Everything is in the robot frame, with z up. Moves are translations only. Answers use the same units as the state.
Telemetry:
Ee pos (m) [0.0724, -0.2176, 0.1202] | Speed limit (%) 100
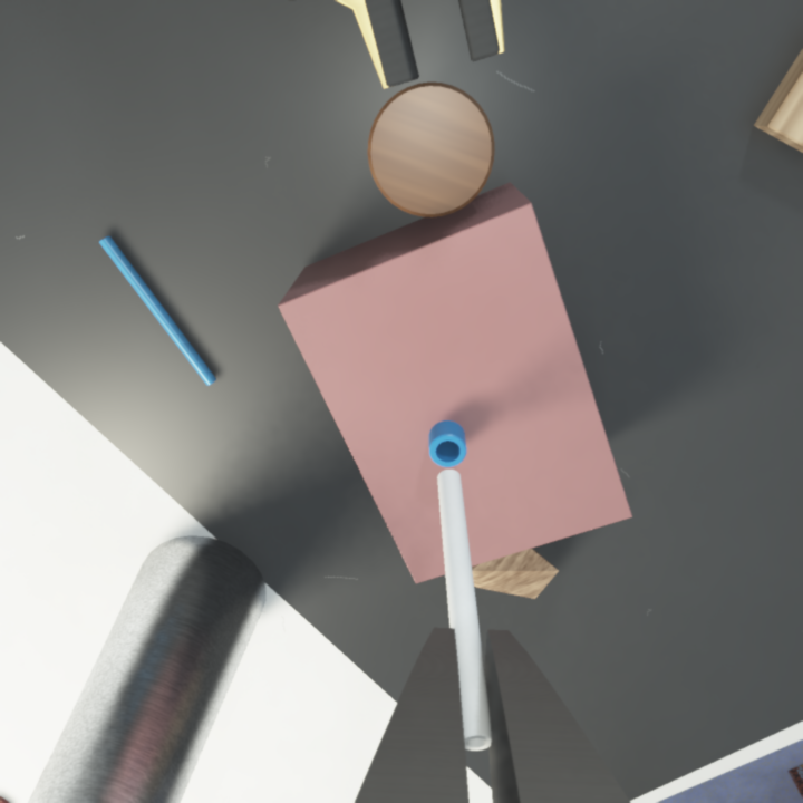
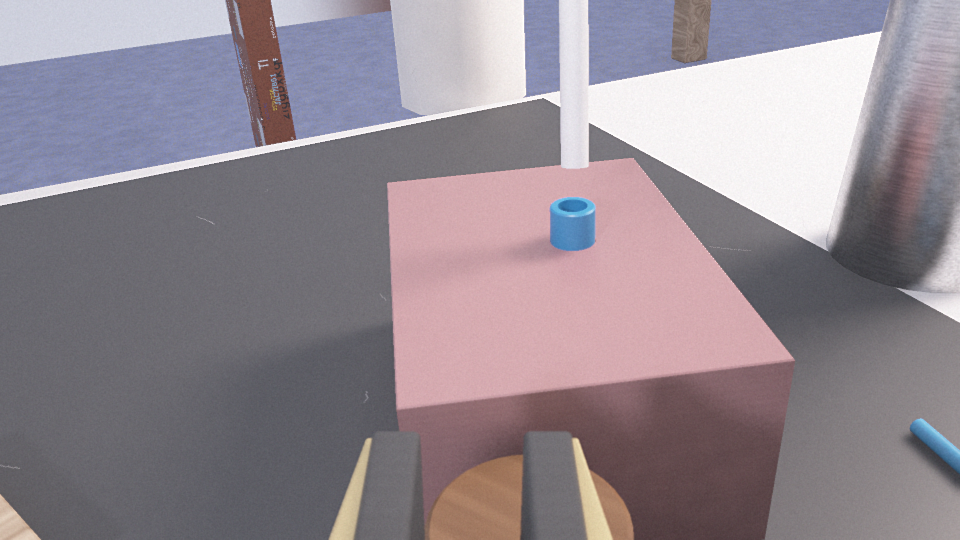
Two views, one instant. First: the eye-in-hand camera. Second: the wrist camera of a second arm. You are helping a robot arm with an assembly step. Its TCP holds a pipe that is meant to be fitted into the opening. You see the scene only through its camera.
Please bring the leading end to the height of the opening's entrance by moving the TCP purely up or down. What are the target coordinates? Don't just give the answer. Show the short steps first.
Now at [0.0724, -0.2176, 0.1202]
Move by [0.0000, 0.0000, -0.0087]
x: 0.0724 + 0.0000 = 0.0724
y: -0.2176 + 0.0000 = -0.2176
z: 0.1202 - 0.0087 = 0.1115
=> [0.0724, -0.2176, 0.1115]
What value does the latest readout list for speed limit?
100%
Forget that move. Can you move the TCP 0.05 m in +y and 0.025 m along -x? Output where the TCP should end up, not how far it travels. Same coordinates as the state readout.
[0.0474, -0.1676, 0.1202]
